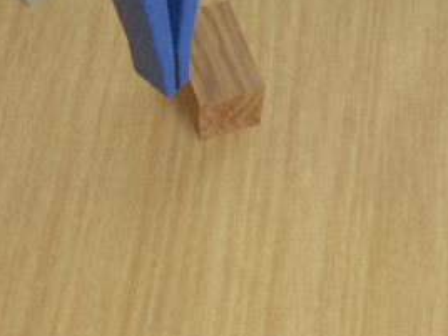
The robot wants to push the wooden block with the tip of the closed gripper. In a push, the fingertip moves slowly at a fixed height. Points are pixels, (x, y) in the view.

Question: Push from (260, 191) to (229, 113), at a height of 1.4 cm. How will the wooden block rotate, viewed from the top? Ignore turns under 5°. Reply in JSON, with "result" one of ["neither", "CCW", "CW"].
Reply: {"result": "neither"}
